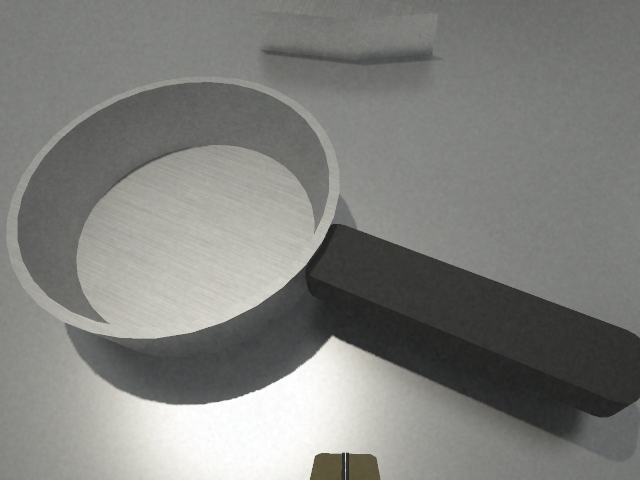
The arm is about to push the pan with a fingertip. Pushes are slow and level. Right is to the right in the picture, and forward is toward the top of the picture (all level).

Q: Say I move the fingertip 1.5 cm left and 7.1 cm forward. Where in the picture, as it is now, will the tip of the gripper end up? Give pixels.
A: (295, 233)

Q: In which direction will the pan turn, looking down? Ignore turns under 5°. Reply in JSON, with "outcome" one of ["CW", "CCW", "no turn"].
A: {"outcome": "CCW"}
